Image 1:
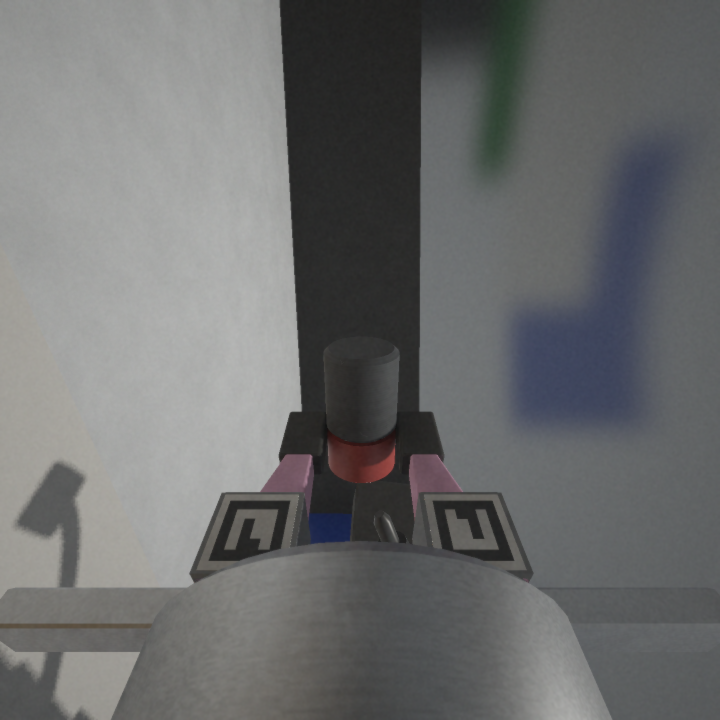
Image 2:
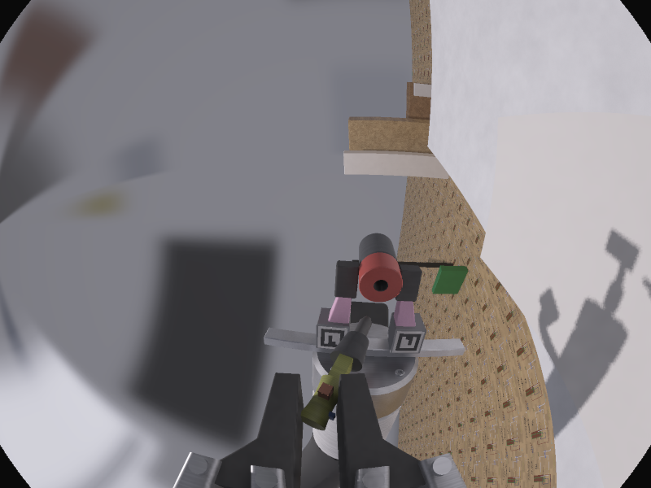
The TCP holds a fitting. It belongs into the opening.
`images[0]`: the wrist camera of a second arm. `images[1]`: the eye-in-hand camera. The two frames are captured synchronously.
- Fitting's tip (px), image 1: (379, 514)
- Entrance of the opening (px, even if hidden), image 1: (361, 461)
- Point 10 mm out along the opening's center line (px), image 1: (361, 486)
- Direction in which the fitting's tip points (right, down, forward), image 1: [-0.33, -0.90, -0.29]
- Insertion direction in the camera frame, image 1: [0.00, -0.91, -0.40]
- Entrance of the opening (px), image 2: (380, 285)
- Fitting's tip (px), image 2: (367, 318)
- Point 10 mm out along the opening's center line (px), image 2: (382, 300)
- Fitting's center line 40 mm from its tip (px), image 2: (323, 401)
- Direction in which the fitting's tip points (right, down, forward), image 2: [0.45, -0.47, 0.76]
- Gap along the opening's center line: 1.33 cm
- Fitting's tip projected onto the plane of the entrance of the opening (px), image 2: (367, 298)
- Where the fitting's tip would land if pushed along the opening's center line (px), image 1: (380, 478)
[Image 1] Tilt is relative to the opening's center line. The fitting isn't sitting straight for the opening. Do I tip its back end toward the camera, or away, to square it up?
Away
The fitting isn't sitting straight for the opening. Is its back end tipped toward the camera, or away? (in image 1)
Toward
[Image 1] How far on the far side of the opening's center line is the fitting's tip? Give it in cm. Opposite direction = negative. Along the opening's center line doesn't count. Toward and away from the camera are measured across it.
-0.76
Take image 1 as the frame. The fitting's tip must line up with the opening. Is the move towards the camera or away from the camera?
Away
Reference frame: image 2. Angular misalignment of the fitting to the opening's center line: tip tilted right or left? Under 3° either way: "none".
Right
